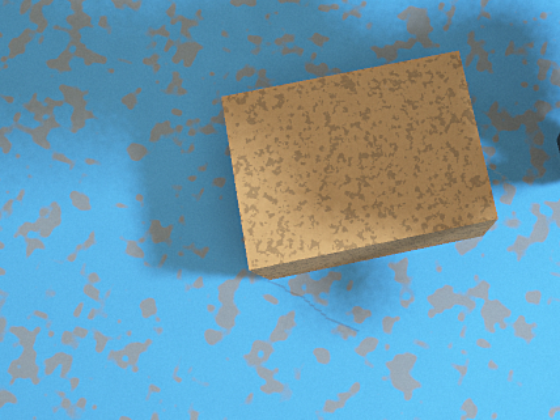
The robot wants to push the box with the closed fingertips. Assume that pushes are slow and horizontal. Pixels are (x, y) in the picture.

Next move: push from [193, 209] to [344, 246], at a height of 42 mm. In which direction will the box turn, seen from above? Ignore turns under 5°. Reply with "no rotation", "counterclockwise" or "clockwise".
counterclockwise
